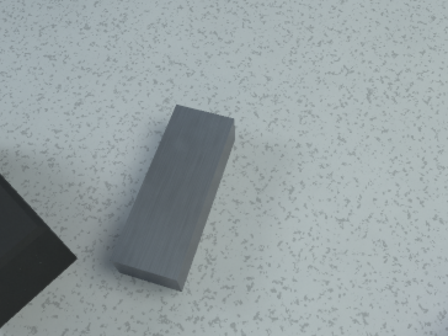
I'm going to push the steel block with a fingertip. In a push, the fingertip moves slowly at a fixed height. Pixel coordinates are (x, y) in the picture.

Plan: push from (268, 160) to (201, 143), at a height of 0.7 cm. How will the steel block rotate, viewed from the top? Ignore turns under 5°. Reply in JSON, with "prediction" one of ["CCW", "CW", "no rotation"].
{"prediction": "CCW"}
